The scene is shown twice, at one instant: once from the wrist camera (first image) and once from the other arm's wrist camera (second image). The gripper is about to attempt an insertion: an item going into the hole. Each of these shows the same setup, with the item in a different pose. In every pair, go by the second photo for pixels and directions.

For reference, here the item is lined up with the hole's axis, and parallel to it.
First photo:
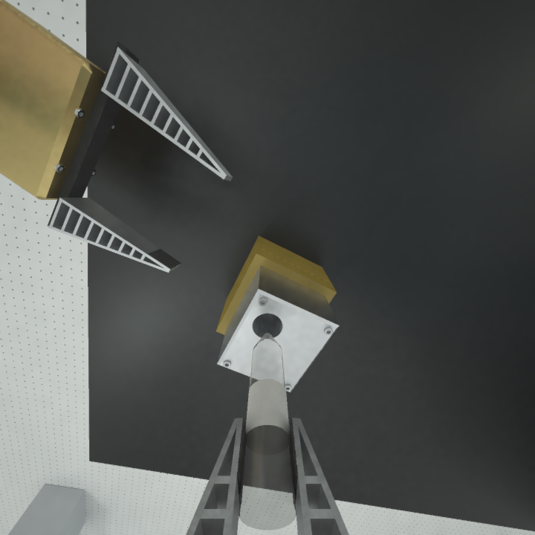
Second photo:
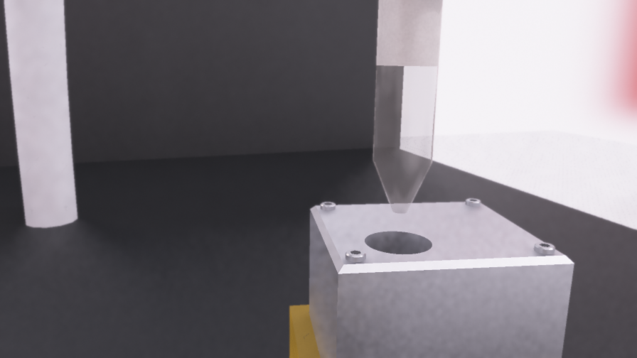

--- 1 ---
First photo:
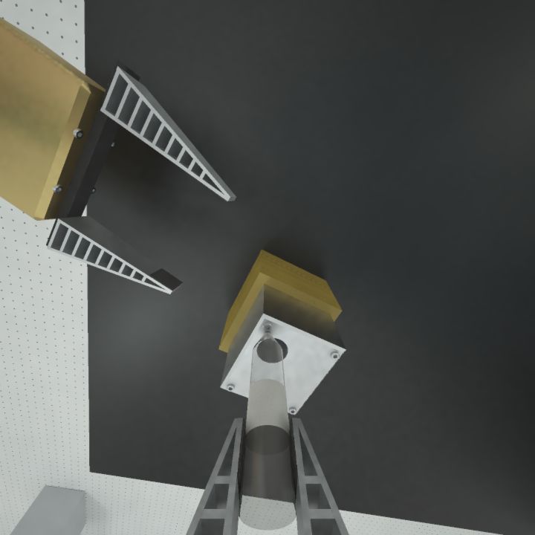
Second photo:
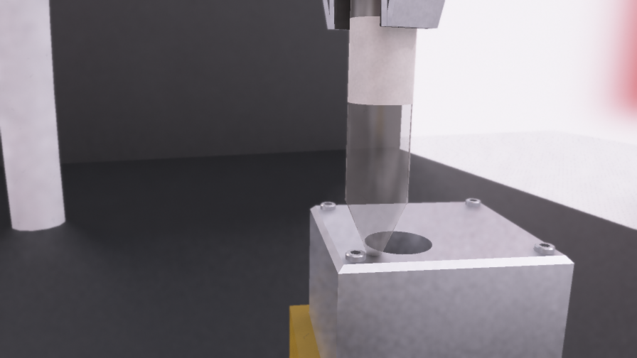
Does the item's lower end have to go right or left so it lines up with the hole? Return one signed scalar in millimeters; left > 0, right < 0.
-6.4
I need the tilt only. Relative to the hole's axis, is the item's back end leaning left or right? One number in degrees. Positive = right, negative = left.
0
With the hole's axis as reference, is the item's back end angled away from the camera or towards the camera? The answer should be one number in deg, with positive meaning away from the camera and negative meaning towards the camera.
0
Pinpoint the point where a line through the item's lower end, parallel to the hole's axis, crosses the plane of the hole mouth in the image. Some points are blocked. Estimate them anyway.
[374, 253]
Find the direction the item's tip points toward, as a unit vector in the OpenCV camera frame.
[-0.01, 0.97, 0.23]
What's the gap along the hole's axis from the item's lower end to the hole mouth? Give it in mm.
0.1 mm

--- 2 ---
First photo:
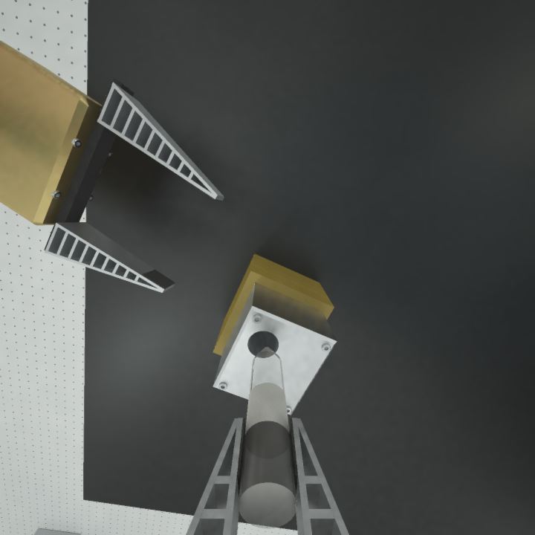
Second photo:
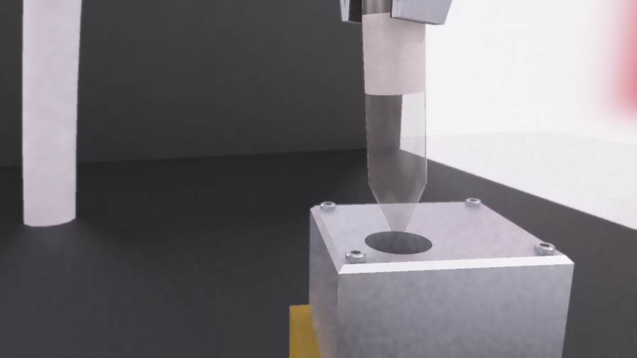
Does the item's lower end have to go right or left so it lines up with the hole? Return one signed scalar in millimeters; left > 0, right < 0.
-0.1
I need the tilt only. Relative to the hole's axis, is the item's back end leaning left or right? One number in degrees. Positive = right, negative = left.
-4
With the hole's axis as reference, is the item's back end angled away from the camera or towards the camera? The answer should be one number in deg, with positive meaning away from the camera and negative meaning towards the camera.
-3
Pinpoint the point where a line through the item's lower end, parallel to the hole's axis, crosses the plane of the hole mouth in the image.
[398, 238]
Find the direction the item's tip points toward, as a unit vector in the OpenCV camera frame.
[0.06, 0.96, 0.27]
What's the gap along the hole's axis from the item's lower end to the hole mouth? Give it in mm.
2.5 mm

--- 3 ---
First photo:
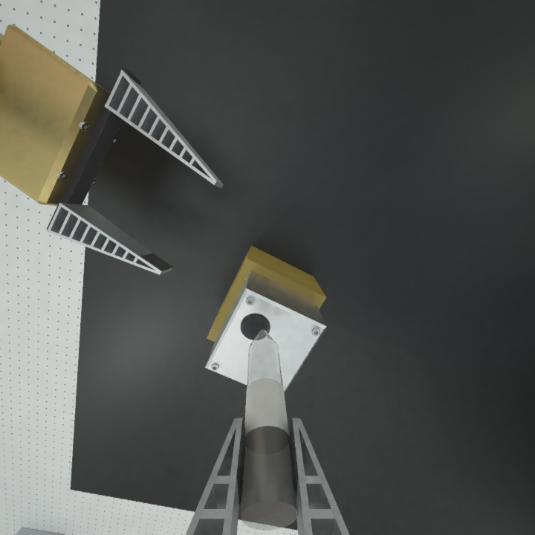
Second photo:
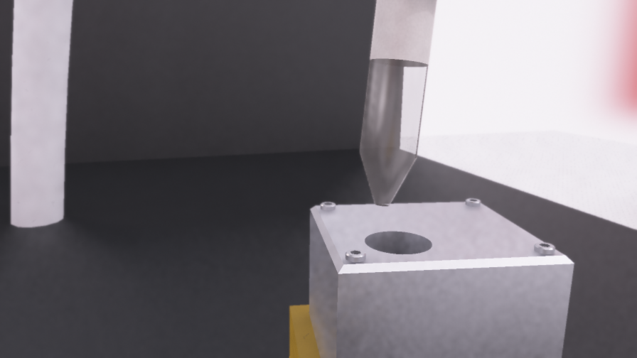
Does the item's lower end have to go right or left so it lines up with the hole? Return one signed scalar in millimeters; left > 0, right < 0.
-5.1
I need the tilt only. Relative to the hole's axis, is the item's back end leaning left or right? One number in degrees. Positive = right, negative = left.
4
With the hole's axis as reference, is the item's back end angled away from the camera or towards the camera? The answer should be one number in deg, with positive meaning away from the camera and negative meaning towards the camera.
7
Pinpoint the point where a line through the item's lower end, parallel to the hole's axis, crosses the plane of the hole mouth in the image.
[380, 238]
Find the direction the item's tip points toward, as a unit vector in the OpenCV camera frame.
[-0.10, 0.99, 0.12]
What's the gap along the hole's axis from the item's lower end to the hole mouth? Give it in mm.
10.0 mm

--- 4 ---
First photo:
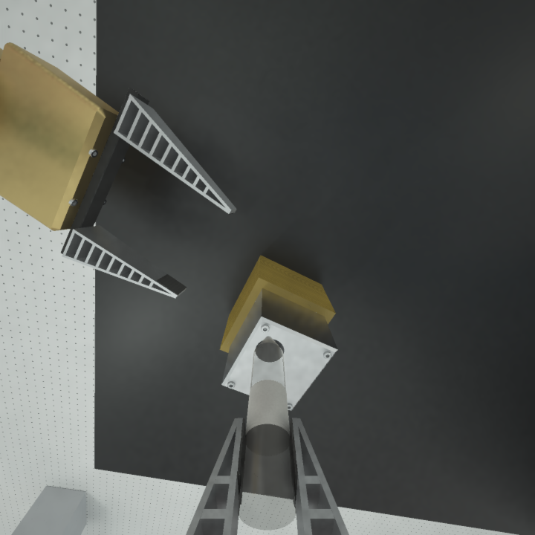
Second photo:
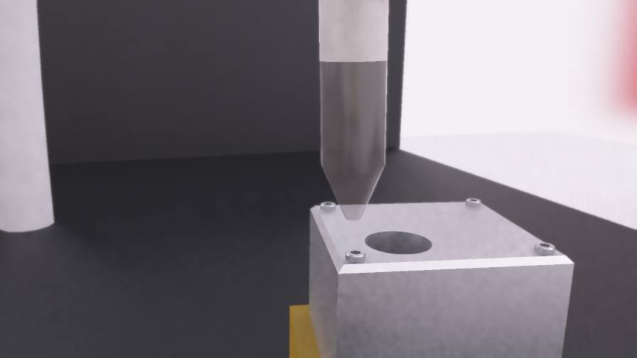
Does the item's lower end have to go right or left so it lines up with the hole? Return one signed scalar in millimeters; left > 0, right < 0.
-12.4
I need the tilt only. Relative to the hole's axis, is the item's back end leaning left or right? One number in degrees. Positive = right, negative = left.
-1
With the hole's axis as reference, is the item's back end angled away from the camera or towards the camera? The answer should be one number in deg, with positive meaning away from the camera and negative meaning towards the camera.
-2
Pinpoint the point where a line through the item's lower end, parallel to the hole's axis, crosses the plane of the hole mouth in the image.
[351, 255]
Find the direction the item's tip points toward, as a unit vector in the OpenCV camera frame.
[0.01, 0.97, 0.26]
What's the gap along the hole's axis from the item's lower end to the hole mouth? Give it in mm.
10.3 mm

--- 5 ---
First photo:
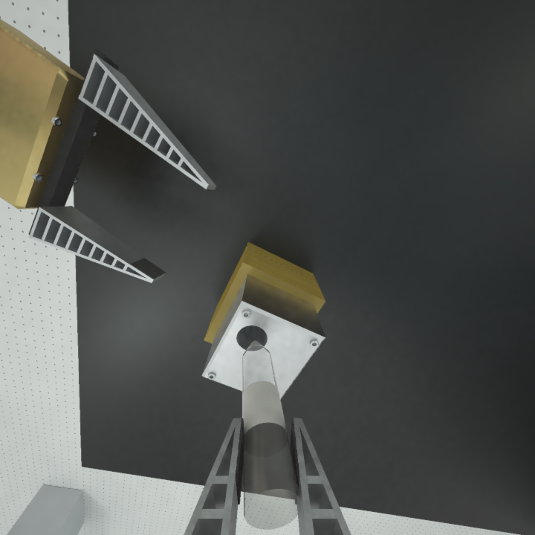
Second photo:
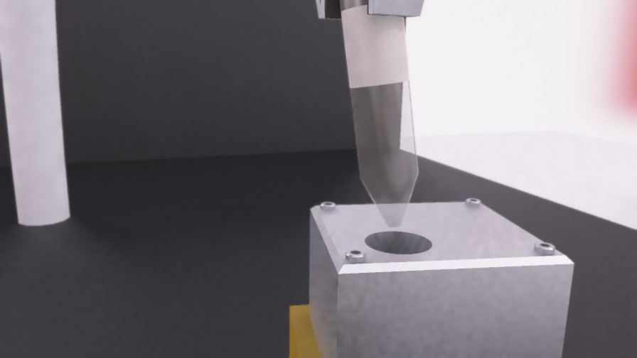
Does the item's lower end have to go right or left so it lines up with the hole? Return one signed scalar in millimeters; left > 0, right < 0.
-1.3
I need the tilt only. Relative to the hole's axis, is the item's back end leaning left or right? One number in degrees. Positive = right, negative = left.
-8
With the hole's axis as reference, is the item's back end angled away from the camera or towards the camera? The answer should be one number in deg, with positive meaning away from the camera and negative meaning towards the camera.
1
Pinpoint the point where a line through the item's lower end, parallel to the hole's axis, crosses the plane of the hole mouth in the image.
[393, 239]
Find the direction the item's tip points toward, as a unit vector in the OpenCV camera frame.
[0.13, 0.97, 0.19]
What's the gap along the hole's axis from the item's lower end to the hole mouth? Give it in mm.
4.4 mm
